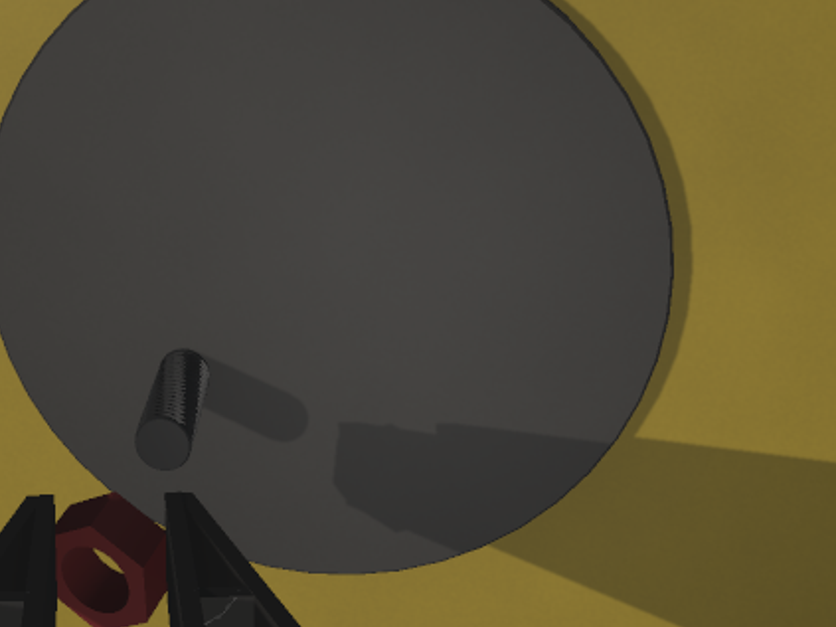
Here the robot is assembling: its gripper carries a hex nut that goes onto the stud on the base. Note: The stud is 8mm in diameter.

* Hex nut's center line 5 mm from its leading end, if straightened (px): [113, 565]
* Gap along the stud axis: 25 mm
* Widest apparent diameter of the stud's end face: 57 px
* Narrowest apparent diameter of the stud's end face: 51 px
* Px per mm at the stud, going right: 7.5
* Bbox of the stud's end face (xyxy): [134, 418, 190, 471]
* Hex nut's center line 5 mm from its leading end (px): [101, 569]
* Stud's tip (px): [162, 444]

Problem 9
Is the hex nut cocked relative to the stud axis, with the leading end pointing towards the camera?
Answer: Yes

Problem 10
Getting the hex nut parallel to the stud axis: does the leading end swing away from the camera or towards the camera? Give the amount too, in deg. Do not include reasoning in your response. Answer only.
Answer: Away, 14°

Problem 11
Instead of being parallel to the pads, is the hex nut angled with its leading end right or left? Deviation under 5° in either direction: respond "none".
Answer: Right

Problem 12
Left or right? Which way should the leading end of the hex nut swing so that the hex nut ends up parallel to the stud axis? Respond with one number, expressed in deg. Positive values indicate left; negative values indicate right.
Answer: +13

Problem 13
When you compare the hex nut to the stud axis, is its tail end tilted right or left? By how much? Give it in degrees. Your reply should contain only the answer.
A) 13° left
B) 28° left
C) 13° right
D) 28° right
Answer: A
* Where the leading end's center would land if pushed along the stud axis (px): [153, 443]

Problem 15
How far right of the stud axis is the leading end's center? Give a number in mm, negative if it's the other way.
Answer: -1

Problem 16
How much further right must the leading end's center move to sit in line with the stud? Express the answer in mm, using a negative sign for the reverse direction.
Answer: +1
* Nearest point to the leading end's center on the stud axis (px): [131, 544]
